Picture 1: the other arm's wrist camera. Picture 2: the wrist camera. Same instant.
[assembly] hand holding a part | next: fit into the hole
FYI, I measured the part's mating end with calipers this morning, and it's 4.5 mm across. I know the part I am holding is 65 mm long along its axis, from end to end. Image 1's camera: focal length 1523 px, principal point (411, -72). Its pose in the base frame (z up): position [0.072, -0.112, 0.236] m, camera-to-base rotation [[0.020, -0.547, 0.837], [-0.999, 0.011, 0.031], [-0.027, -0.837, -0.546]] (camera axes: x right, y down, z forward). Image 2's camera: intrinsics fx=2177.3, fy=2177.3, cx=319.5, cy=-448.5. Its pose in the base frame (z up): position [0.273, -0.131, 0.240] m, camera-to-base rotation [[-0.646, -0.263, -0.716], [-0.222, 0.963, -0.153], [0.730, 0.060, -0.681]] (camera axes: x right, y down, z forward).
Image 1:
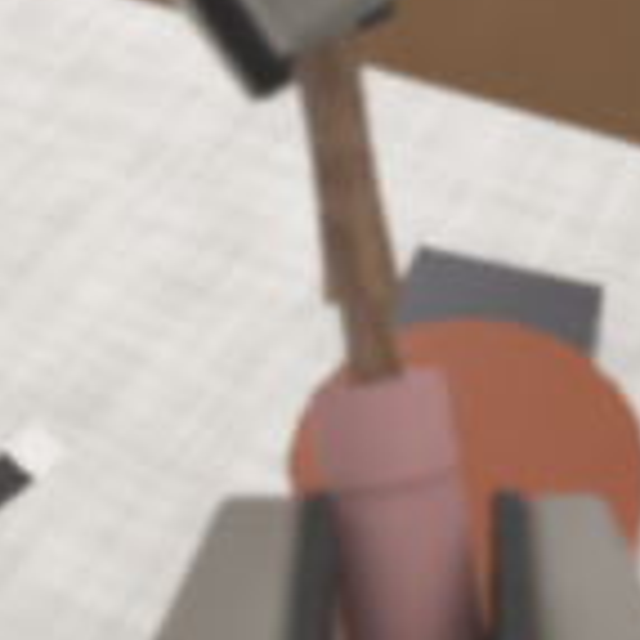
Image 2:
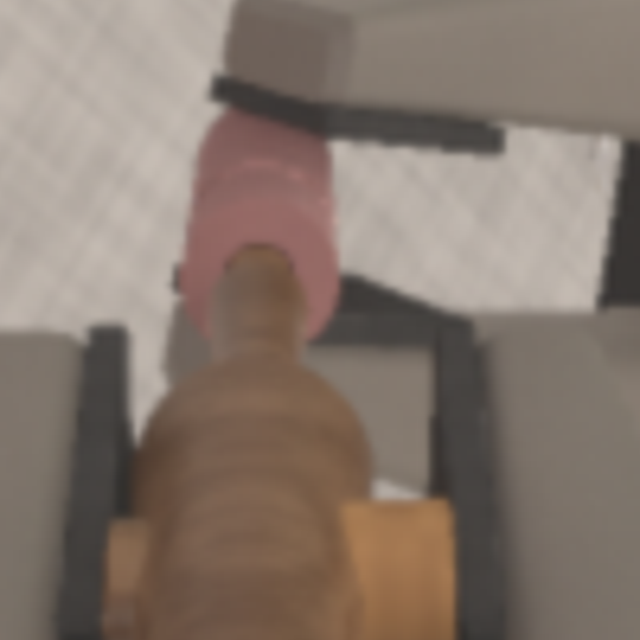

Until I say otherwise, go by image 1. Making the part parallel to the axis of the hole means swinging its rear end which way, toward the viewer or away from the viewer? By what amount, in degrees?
0°
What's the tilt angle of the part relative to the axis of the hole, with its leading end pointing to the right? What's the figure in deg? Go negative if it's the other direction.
0
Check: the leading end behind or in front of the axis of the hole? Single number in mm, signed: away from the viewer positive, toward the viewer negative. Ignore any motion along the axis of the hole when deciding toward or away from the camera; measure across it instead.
0.1
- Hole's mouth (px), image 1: (374, 381)
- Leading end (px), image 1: (376, 378)
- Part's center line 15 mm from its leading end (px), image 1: (347, 194)
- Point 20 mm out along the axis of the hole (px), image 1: (336, 136)
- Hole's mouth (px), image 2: (259, 278)
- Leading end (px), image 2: (259, 276)
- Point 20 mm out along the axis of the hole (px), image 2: (254, 393)
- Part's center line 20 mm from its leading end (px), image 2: (255, 391)
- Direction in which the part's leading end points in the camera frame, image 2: [-0.02, -0.01, 1.00]
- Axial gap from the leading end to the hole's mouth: 0.2 mm
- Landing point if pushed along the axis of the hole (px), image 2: (259, 275)
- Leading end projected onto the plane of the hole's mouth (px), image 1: (376, 380)
